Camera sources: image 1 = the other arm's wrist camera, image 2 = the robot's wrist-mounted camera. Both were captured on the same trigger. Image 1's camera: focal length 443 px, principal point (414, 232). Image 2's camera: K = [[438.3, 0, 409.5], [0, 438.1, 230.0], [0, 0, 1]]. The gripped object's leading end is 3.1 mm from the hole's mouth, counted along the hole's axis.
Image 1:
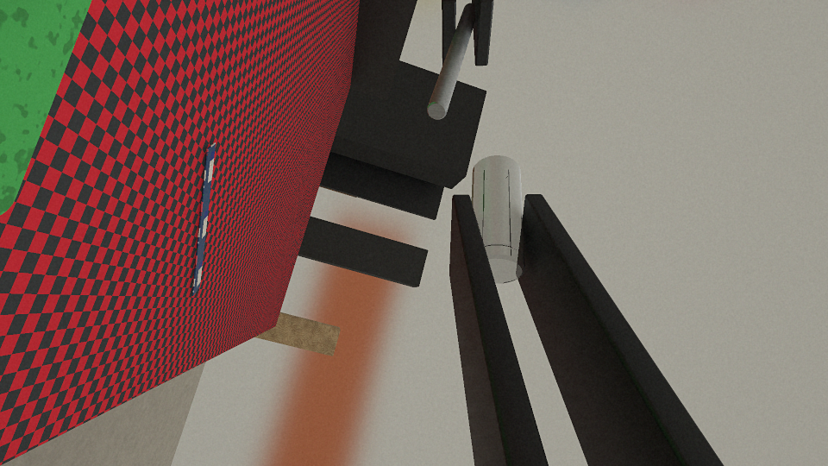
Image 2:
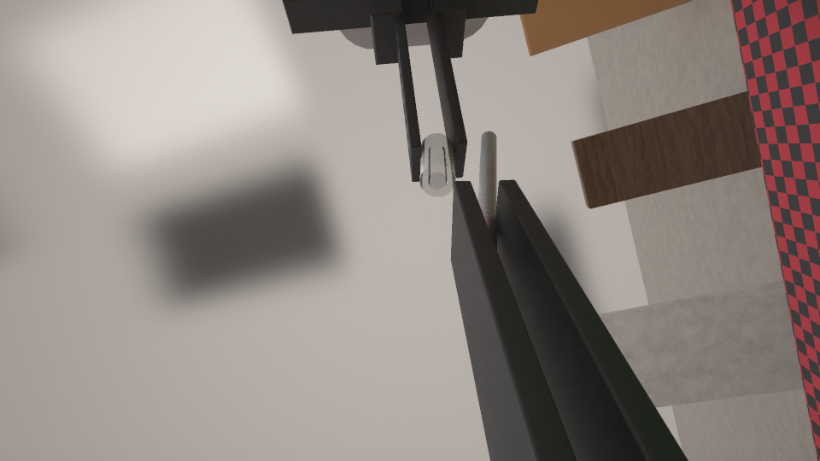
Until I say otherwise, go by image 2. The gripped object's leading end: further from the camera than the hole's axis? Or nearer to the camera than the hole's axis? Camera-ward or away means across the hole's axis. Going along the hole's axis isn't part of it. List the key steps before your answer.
Image 2: tip at (488, 137), hole at (437, 181)
Image 1: tip at (436, 111), hole at (496, 172)
Let g be the gap along the axis, d the offset away from image 2's camera, and s the offset to the right in image 2
s ≈ 18.6 mm
In image 2 it looks -13.0 mm out along the axis: 0.45 g + 0.88 d - 0.12 s = -13.0
In image 1 it looks 14.9 mm out along the axis: 0.73 g - 0.65 d + 0.19 s = 14.9
Solving: g = 3.2 mm, d = -13.9 mm
=> nearer

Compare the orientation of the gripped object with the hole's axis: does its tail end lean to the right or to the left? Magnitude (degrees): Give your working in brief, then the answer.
Tip at (488, 137)
30 mm back along its center line: (487, 193)
If it were straight, that would be at (501, 180)
The difference has a component of 15.5 px to the left
At about 3.88 px/mm, that's 15.5 / 3.88 = 4.0 mm
Its tail end leans asin(4.0 / 30) = 8° that way, so its tip points to the right
=> 8° left

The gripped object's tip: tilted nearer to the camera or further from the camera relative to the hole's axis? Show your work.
If it were straight, the gripped object would be seen about 23° from end-on
It's seen about 29° from end-on
Its tail end leans 29 - 23 = 6° further from the camera, so its tip points nearer to the camera
=> nearer

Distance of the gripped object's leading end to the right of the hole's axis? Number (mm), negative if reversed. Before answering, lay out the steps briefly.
Tip at (488, 137), hole at (437, 181)
Gap along the axis ≈ 3.1 mm
Pushed straight in, it lands at (487, 134)
Its miss has a component of 56.3 px to the right
Scale that way ≈ 3.02 px/mm
Offset = 56.3 / 3.02 = 18.6 mm
=> 18.6

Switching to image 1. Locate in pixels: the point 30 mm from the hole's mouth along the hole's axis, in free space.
(495, 98)

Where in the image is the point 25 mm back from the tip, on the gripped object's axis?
(453, 62)

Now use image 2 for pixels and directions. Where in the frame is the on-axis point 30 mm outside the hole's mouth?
(439, 228)

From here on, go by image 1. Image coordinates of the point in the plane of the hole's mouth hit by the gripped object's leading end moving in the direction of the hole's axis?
(435, 120)

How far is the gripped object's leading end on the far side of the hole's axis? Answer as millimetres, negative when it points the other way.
-17.1

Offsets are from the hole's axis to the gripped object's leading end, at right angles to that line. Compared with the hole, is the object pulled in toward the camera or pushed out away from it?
Pulled in
